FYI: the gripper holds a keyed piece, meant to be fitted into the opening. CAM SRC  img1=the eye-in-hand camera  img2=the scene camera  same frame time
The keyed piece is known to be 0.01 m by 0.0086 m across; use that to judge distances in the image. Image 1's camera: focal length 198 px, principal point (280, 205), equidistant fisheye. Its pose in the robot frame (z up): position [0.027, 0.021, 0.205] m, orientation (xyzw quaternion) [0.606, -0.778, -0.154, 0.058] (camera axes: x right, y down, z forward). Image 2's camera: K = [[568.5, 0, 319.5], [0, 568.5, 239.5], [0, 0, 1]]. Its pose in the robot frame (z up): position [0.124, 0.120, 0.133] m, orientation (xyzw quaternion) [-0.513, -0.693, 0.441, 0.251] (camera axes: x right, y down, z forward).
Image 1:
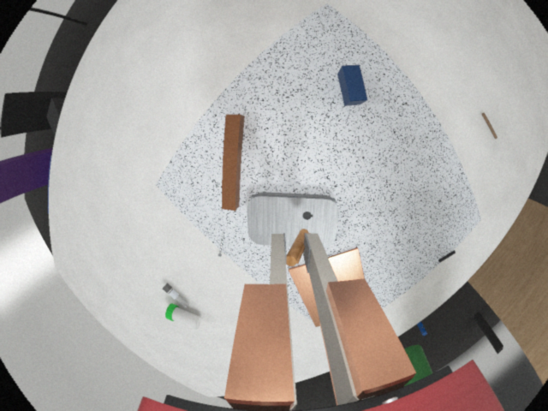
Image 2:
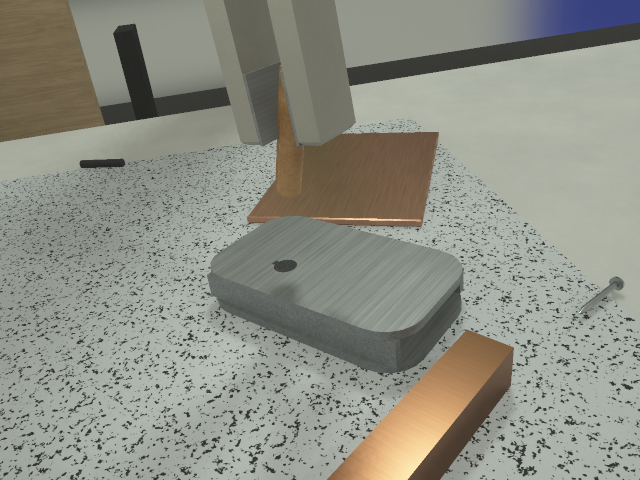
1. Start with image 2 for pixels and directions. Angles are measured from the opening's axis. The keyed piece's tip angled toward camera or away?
away
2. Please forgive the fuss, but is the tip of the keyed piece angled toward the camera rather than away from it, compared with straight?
No
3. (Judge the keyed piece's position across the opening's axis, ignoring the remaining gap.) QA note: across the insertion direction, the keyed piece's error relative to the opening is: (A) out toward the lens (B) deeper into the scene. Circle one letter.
B
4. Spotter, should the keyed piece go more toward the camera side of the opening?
Yes
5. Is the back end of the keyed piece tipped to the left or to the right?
right
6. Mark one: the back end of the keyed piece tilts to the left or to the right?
right
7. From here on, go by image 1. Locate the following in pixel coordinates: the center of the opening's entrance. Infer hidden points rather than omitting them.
(307, 215)
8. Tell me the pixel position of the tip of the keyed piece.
(304, 233)
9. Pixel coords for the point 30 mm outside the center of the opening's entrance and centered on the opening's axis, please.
(308, 228)
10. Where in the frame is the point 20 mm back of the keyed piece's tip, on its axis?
(299, 243)
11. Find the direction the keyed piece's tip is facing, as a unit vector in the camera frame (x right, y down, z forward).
[0.31, -0.30, 0.90]
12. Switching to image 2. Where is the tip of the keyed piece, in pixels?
(289, 191)
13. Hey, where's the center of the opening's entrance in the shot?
(285, 265)
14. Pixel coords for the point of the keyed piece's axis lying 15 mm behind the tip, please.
(291, 155)
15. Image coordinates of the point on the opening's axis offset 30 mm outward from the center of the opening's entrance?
(274, 196)
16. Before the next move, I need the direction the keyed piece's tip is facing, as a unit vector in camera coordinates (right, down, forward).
[-0.08, 0.80, 0.59]
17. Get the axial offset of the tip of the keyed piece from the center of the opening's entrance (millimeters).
30.3
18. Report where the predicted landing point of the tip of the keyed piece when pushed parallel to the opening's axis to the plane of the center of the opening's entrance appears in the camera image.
(299, 261)
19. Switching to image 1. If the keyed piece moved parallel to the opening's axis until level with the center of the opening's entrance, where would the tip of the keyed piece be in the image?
(303, 220)
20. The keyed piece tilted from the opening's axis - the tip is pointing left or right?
Right
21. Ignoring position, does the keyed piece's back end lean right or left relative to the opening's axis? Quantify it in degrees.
13 deg left
